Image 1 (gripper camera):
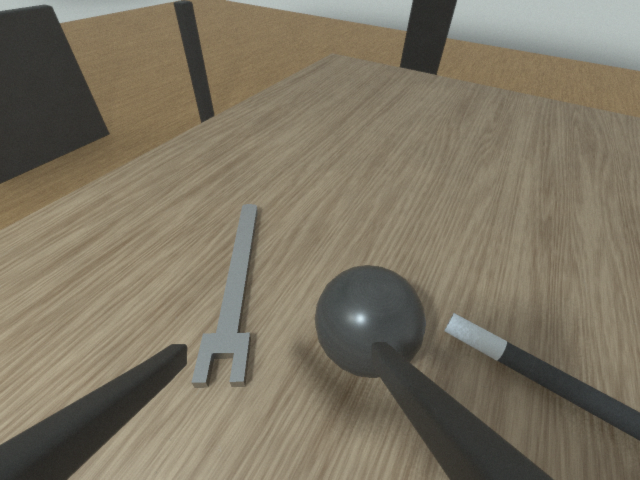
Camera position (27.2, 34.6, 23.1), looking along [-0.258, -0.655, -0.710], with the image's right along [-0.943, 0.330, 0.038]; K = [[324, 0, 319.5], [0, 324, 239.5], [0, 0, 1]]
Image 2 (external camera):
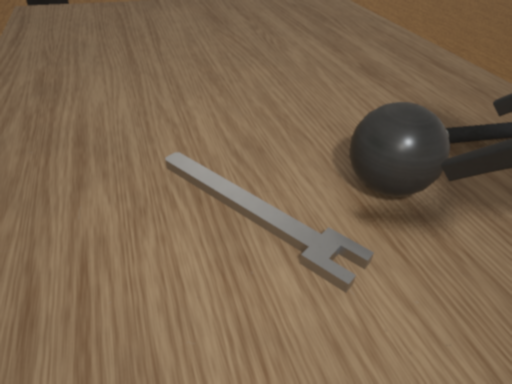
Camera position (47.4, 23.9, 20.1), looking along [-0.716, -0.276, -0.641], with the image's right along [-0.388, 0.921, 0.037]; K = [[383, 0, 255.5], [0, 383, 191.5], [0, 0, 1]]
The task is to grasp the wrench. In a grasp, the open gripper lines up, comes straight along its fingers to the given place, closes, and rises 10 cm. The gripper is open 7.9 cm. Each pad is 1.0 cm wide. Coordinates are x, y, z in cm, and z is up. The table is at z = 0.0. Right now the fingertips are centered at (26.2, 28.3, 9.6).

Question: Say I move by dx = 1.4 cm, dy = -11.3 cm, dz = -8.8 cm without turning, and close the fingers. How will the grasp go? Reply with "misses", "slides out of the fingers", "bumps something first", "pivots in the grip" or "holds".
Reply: holds

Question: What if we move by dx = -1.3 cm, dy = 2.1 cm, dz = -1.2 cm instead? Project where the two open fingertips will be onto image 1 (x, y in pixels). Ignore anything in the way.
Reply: (230, 402) and (415, 399)

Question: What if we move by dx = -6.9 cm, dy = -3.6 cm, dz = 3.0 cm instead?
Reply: (316, 217) and (474, 219)
